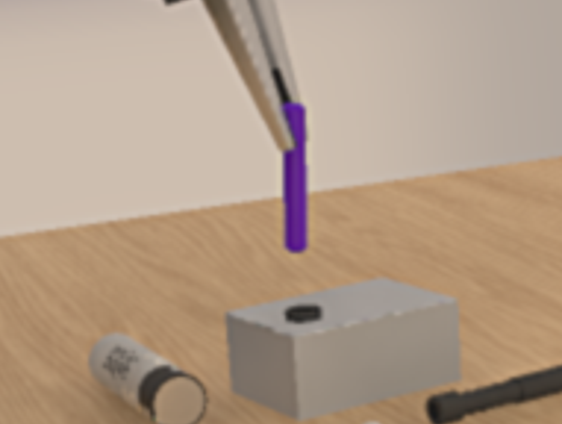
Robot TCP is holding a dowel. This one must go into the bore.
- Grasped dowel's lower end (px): [296, 251]
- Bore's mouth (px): [303, 308]
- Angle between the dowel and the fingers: 21 degrees
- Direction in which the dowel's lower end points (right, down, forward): [0.05, 0.94, 0.35]
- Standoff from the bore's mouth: 20.4 mm
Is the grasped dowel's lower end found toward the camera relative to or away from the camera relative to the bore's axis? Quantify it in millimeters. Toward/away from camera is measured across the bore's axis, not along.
Hard to tell from this view: somewhere between 3.0 mm toward and 15.0 mm away. A closer look or another angle would help.
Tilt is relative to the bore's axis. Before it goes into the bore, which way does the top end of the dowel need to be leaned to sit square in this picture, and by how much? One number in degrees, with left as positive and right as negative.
3°
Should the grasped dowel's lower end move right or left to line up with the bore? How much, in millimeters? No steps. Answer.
1.0 mm right
